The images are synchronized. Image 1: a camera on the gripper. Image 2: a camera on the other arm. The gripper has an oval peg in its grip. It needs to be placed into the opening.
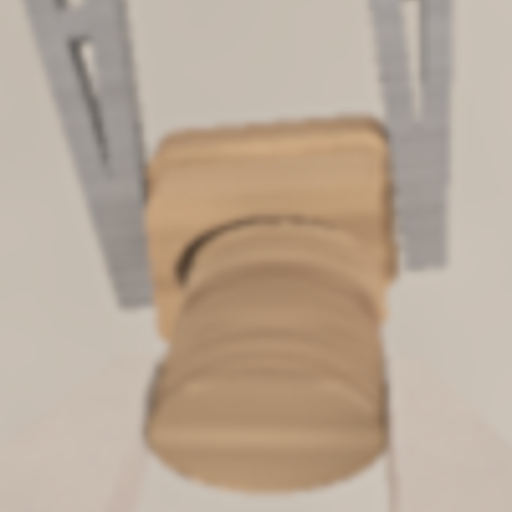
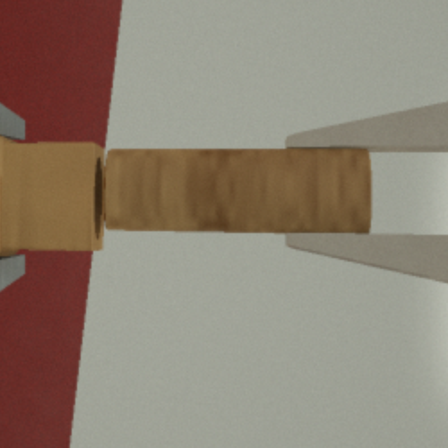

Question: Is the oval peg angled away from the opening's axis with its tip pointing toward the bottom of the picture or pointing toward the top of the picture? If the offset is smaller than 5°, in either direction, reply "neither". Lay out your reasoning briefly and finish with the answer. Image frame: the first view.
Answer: Tip at (285, 266)
30 mm back along its center line: (274, 361)
If it were straight, that would be at (274, 361)
The difference has a component of 0.0 px toward the bottom of the picture
At about 13.46 px/mm, that's 0.0 / 13.46 = 0.0 mm
Its rear end leans asin(0.0 / 30) = 0° that way
Final answer: neither

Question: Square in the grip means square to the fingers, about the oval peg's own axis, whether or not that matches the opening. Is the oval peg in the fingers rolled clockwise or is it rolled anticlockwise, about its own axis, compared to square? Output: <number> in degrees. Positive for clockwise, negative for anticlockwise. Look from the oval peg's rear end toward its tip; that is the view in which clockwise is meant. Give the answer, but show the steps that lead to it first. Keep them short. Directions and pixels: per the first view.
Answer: Across its tip, its midline runs from (195, 265) to (375, 268)
Square in the fingers, that would run from (195, 265) to (375, 268)
So it's rolled about 0°
Final answer: 0

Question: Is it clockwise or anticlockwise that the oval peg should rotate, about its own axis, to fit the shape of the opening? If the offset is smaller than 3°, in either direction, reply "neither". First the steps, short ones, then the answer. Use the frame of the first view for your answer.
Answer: Across its tip, its midline runs from (195, 265) to (375, 268)
Matched to the opening, that would run from (195, 274) to (375, 259)
So it's rolled about 6° clockwise
Final answer: Anticlockwise
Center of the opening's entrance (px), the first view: (267, 264)
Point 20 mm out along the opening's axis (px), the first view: (258, 323)
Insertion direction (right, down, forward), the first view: [0.01, -0.25, 0.97]
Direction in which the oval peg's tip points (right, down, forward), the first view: [0.01, -0.25, 0.97]
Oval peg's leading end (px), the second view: (107, 189)
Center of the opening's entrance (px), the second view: (98, 198)
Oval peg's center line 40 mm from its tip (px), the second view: (325, 191)
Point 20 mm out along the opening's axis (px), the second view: (203, 199)
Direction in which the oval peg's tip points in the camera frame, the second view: [-0.98, -0.01, 0.20]
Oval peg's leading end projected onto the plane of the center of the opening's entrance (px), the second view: (98, 189)
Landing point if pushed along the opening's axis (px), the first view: (286, 262)
